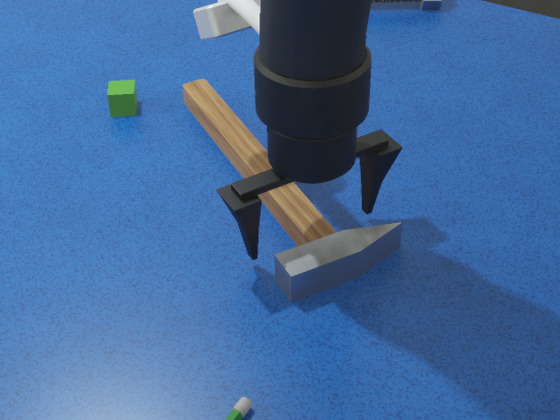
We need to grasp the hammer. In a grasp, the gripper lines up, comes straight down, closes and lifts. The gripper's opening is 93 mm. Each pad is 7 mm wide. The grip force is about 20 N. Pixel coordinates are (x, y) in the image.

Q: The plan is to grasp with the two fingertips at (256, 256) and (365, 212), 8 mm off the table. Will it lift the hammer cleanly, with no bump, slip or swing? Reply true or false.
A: true
